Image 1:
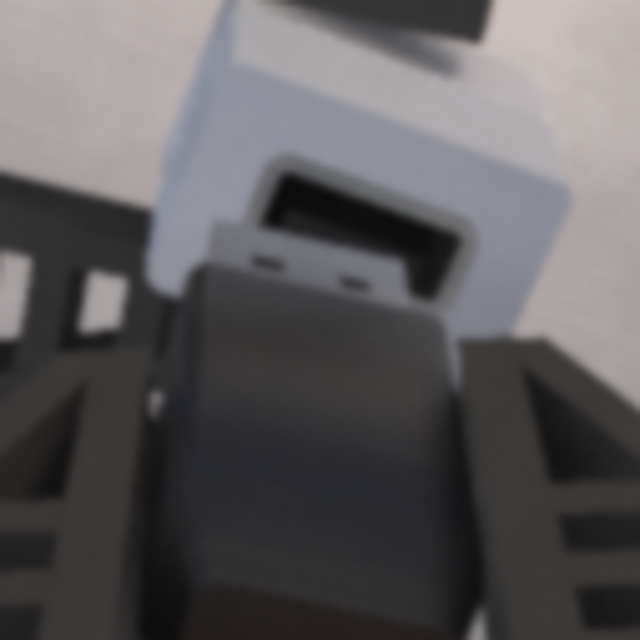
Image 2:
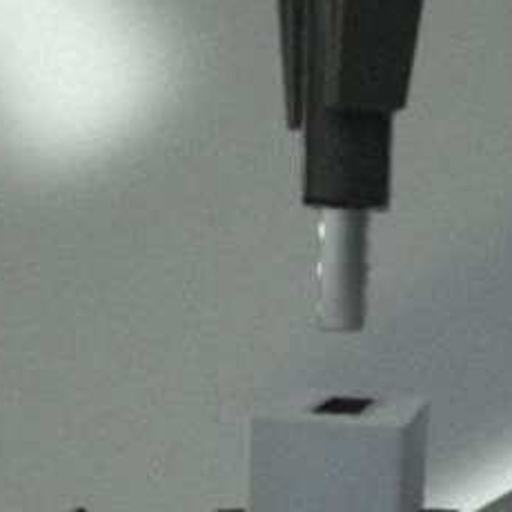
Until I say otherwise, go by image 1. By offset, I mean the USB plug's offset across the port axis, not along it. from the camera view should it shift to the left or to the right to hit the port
to the right
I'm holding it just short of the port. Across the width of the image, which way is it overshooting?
To the left.
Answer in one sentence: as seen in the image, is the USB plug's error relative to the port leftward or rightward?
Its error is leftward.
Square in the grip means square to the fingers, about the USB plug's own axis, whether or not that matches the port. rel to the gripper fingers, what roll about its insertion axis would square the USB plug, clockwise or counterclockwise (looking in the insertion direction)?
counterclockwise
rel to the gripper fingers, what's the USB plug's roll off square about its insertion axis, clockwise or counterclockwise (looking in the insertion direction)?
clockwise
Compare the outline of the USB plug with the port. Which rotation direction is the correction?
Clockwise
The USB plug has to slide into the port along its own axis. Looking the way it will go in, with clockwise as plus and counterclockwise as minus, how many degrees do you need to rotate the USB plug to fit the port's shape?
+7°
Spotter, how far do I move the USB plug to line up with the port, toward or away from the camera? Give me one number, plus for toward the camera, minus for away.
-1.4 mm
